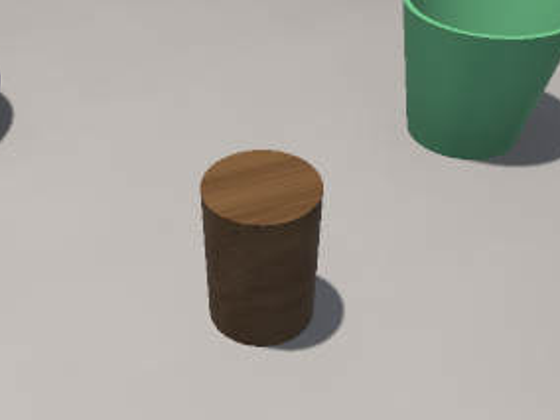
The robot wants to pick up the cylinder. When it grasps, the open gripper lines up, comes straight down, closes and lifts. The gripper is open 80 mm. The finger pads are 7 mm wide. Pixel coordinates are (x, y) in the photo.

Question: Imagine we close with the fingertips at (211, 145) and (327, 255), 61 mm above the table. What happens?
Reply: It's held firmly, and lifts cleanly.
